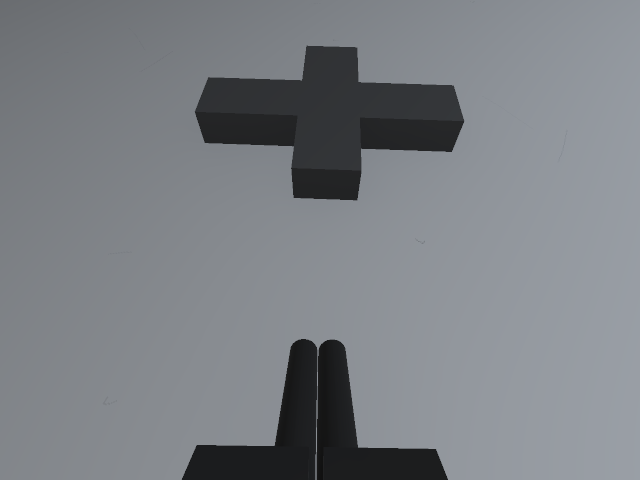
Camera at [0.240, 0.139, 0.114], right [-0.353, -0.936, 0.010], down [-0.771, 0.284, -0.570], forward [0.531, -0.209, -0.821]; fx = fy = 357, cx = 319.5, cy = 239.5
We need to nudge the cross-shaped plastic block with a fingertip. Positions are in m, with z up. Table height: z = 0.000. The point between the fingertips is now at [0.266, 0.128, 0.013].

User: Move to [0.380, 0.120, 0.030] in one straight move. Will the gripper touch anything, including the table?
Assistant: No

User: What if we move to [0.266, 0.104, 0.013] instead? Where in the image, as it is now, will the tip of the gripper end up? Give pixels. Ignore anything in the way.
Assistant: [394, 334]

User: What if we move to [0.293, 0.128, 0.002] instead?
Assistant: [290, 298]
